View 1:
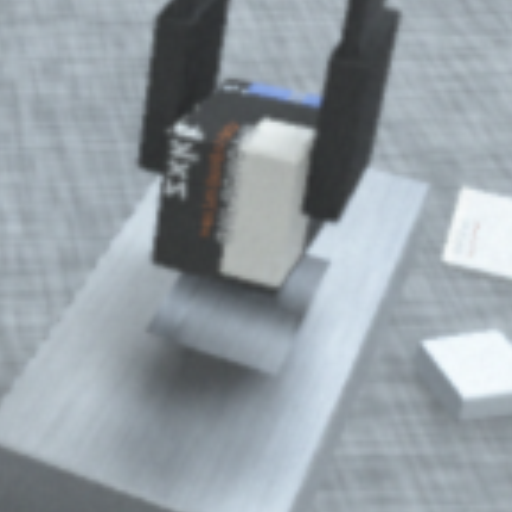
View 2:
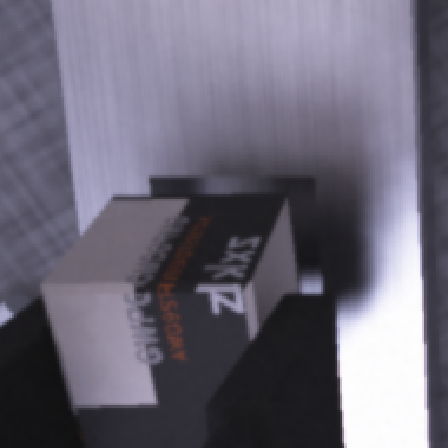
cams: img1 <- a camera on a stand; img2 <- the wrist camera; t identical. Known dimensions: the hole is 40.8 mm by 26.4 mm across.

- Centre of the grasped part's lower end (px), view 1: [240, 247]
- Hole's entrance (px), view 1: [241, 295]
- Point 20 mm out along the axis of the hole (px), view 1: [253, 215]
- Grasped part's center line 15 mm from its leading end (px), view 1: [250, 177]
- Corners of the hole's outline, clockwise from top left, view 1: [209, 225], [331, 261], [276, 375], [144, 331]
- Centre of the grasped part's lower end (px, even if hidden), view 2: [222, 309]
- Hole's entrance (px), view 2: [242, 298]
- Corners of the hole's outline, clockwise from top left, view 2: [148, 176], [315, 176], [329, 412], [173, 414]
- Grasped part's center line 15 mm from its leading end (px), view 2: [197, 363]
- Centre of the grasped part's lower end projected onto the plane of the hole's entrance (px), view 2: [247, 284]
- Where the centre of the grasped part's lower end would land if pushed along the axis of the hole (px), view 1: [232, 300]

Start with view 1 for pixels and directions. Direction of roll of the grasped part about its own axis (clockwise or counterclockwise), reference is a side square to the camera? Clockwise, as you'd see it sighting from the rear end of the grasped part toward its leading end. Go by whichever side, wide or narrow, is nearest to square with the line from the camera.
Clockwise

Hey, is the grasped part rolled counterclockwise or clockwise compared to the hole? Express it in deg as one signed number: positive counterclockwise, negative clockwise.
0

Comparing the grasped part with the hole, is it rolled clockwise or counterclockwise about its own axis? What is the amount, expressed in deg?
0°

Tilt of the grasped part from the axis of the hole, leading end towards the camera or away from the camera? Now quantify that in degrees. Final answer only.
12° towards

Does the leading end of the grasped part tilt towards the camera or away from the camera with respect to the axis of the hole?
Towards

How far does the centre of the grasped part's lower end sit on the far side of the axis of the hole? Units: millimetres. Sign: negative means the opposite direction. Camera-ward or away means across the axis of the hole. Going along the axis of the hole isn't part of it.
-2

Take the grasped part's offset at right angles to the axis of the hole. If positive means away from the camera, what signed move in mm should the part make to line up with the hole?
+2 mm

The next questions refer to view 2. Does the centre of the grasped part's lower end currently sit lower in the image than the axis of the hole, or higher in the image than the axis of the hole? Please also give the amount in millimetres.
2 mm higher
